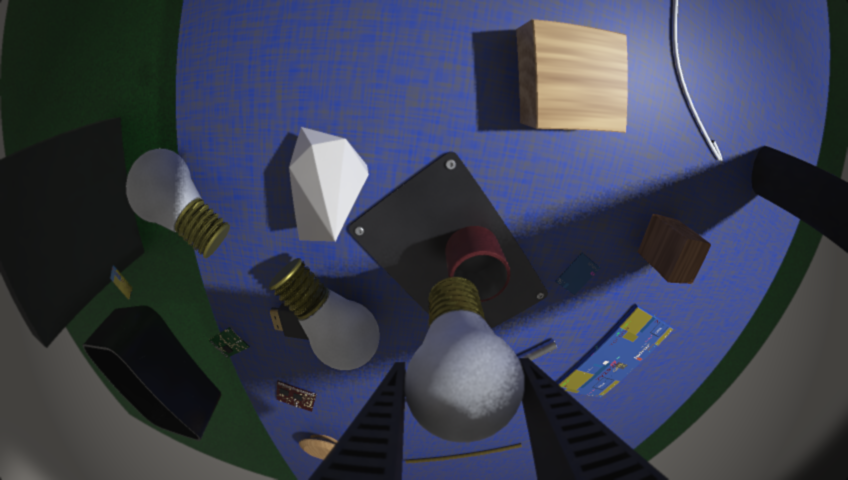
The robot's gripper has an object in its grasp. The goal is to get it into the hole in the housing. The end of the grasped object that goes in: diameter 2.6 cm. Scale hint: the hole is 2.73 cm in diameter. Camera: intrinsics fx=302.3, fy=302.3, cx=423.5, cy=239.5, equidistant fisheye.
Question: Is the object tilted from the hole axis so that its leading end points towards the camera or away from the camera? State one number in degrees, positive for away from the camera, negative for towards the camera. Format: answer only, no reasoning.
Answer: 0.0

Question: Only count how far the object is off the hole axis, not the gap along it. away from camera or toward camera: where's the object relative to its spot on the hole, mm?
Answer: away from camera, 7 mm

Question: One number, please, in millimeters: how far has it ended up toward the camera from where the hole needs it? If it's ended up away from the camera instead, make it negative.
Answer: -7 mm

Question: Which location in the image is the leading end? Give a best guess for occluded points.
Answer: x=453, y=296

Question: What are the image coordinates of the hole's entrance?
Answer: x=480, y=278

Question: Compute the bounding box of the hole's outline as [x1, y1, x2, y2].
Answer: [452, 254, 507, 300]

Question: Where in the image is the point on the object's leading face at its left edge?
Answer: x=430, y=300

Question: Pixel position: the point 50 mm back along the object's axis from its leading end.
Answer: x=463, y=376

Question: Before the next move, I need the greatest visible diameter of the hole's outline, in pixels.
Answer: 55 px

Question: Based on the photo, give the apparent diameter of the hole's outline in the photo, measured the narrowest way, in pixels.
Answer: 44 px

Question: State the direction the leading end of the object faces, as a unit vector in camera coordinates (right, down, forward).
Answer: [0.00, -0.46, 0.89]

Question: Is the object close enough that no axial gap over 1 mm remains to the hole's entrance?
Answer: Yes

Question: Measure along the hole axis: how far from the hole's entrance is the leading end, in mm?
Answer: 0 mm

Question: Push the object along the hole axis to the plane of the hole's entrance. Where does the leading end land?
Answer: x=453, y=296
